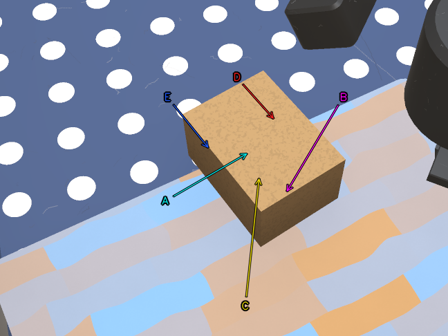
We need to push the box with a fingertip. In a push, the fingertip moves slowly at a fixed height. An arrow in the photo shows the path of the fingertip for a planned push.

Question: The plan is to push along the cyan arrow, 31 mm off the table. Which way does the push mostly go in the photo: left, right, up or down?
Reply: right

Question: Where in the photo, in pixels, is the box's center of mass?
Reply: [261, 157]

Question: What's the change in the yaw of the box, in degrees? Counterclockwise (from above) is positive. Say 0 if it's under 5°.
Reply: 0
